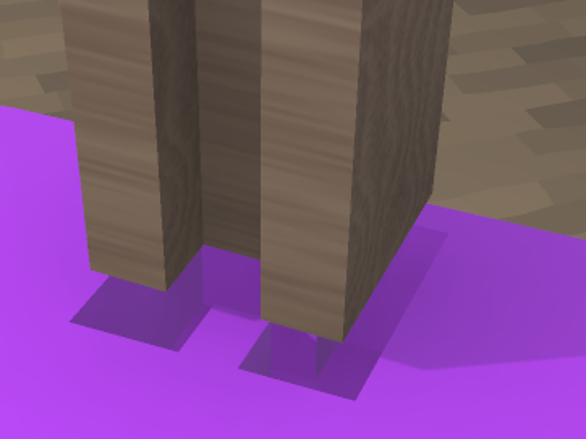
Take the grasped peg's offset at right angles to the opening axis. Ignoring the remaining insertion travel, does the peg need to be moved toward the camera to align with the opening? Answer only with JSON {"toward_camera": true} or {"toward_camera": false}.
{"toward_camera": true}
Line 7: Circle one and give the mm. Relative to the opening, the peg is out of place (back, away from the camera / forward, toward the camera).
Back, away from the camera, 1 mm
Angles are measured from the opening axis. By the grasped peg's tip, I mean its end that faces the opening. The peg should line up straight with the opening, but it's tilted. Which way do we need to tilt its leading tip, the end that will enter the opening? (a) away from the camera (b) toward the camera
b
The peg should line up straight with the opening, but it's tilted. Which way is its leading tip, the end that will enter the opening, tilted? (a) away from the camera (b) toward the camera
a
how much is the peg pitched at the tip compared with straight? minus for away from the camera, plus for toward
-2.4°
